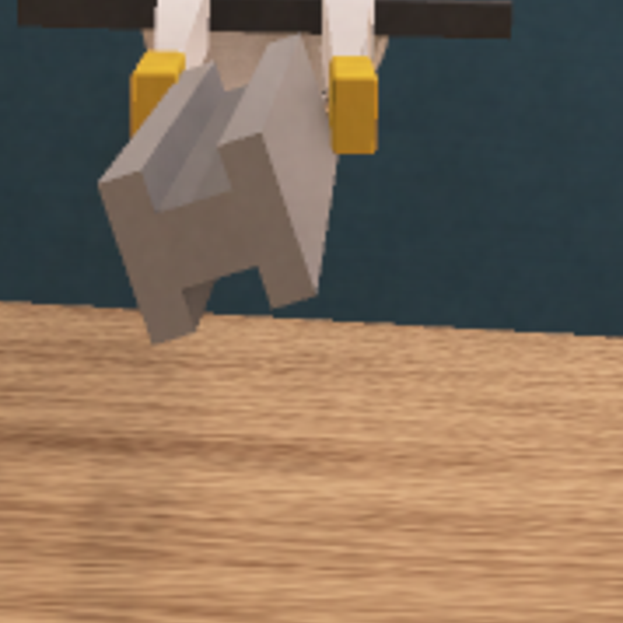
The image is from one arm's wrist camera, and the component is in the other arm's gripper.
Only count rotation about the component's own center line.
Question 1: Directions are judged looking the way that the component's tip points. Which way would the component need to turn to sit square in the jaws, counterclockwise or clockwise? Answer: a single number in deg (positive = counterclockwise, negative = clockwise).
20
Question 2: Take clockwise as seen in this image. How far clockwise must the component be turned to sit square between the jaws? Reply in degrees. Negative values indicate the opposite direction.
20
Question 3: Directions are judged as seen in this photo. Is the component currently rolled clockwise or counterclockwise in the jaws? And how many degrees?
Counterclockwise, 20 degrees
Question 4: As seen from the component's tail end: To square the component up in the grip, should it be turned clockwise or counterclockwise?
Counterclockwise
